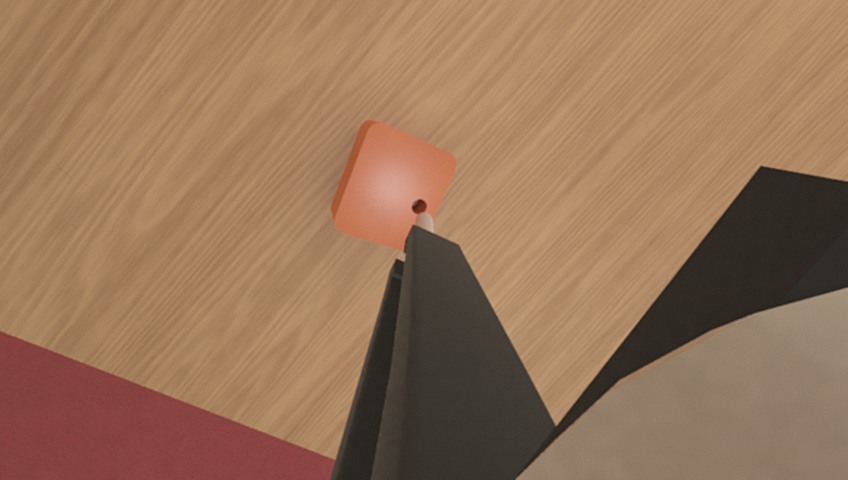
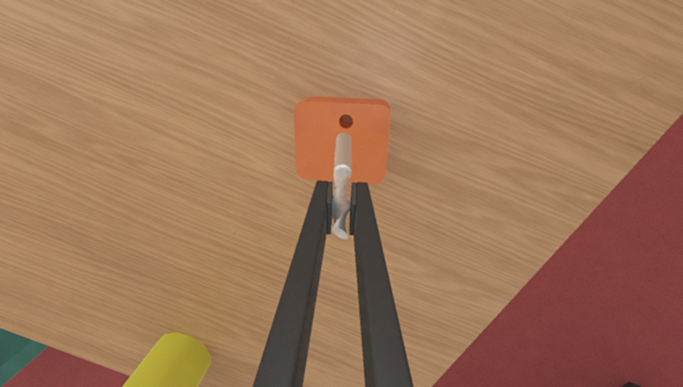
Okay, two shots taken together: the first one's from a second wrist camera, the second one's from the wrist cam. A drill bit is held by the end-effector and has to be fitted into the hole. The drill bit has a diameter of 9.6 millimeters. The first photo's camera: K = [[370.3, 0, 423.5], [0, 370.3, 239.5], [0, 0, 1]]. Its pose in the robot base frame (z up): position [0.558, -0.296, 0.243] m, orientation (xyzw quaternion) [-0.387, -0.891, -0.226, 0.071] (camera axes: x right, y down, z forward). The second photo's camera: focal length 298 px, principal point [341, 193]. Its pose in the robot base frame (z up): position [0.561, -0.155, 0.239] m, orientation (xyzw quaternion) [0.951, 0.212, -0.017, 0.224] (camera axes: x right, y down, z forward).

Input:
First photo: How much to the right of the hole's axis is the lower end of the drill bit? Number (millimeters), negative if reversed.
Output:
-6

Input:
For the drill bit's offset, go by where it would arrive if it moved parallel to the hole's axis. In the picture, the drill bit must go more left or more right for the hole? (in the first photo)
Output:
More right
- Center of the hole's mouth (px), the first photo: [419, 206]
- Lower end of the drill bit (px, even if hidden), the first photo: [423, 220]
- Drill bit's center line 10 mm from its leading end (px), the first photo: [423, 225]
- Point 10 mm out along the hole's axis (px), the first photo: [424, 211]
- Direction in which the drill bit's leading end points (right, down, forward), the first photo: [0.00, -0.34, 0.94]
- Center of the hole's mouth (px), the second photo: [345, 121]
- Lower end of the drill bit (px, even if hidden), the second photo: [343, 138]
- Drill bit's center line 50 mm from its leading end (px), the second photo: [341, 191]
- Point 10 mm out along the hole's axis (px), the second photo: [344, 124]
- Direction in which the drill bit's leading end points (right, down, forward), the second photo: [0.03, -0.66, 0.75]
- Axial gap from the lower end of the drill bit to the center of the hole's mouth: 27 mm
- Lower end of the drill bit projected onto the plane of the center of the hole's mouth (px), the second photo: [348, 129]
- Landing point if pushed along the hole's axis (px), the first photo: [410, 207]

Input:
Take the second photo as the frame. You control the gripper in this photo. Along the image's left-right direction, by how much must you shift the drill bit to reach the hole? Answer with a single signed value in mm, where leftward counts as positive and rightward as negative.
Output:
+2 mm
